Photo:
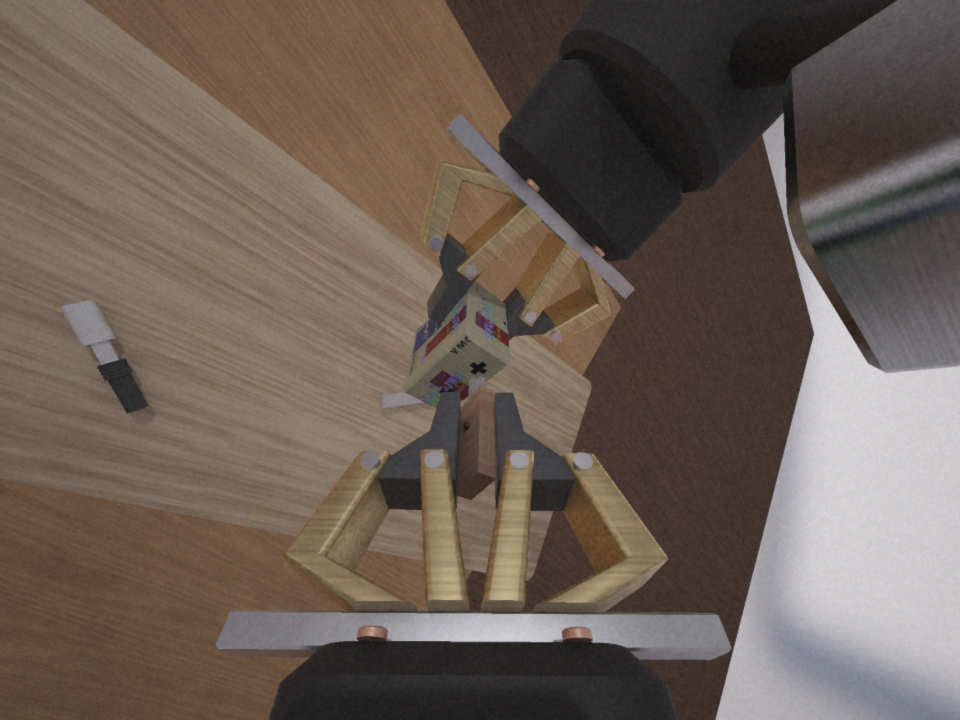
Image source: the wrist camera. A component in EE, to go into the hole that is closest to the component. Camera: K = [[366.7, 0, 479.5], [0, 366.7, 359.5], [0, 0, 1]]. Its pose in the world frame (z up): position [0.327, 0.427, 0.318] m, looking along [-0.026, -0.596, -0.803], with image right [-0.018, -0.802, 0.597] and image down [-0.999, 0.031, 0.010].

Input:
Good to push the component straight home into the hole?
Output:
No. Twist the component 10° clockwise, as seen from its rear end. Then slide it straight in.
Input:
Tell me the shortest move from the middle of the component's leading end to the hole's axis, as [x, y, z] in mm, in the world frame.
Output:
[0.0, 0.0, 0.0]
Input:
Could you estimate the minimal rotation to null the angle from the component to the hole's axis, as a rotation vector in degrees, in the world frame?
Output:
[1, 0, 1]
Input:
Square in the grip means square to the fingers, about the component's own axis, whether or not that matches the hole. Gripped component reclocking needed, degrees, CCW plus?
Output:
+30°
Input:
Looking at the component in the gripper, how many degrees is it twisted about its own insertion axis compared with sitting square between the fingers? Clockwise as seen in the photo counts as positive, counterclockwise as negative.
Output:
30°
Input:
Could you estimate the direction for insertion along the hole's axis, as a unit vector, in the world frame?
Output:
[0.65, -0.47, -0.60]
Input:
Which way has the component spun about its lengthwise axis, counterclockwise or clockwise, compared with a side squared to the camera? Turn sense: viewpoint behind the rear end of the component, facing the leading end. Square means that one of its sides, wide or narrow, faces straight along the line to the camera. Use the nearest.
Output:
Clockwise
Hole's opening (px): (478, 368)
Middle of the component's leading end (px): (478, 381)
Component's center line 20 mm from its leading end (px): (476, 430)
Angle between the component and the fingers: 1°
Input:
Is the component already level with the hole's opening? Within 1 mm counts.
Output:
No
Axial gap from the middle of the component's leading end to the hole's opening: 7 mm
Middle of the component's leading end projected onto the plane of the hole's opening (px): (478, 368)
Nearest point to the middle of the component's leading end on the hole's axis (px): (478, 381)
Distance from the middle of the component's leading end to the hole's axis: 0 mm
